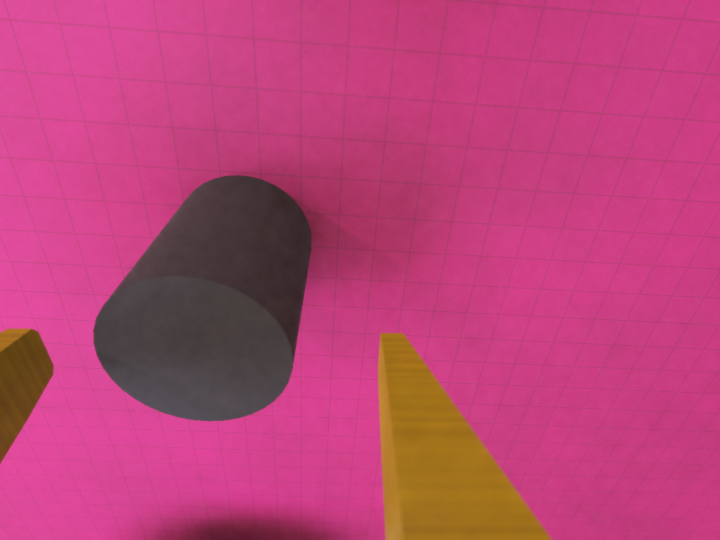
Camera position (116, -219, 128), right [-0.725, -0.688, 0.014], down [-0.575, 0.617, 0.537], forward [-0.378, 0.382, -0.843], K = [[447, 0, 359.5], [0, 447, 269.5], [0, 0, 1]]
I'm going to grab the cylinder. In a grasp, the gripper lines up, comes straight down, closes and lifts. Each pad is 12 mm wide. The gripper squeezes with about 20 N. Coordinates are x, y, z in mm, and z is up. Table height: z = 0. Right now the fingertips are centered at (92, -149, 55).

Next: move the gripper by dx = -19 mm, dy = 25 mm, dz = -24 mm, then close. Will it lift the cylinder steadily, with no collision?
No.

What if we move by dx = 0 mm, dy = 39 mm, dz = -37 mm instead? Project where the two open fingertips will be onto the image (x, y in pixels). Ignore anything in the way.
(62, 335) and (289, 337)

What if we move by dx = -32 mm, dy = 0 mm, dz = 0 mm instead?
(175, 415) and (470, 417)

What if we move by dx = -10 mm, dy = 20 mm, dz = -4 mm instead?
(60, 402) and (351, 404)
